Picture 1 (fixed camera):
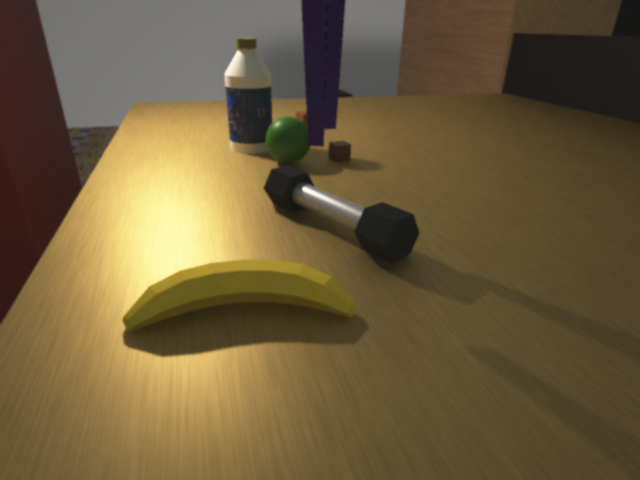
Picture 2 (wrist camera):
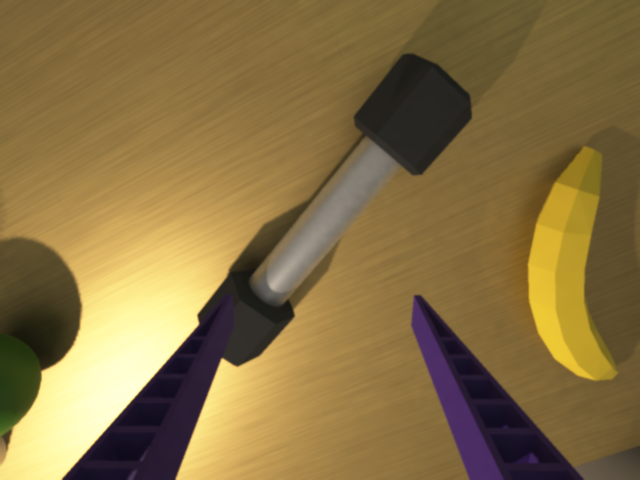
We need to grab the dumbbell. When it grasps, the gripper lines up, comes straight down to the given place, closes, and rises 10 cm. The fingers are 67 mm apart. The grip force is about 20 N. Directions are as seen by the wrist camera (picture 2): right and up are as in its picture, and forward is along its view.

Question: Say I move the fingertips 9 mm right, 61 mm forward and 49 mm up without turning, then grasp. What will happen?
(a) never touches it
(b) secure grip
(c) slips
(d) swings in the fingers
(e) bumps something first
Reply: d

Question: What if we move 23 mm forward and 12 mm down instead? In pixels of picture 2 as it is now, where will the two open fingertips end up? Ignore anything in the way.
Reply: (245, 328) and (399, 328)

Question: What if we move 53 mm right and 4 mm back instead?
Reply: (377, 312) and (562, 312)

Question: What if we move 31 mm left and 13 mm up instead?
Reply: (151, 275) and (330, 276)

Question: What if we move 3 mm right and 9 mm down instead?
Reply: (241, 333) and (420, 334)

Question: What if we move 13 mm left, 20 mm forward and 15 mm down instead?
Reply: (213, 336) and (371, 337)

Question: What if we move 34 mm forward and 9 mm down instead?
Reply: (249, 316) and (394, 316)

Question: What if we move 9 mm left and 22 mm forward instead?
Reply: (224, 300) and (379, 301)
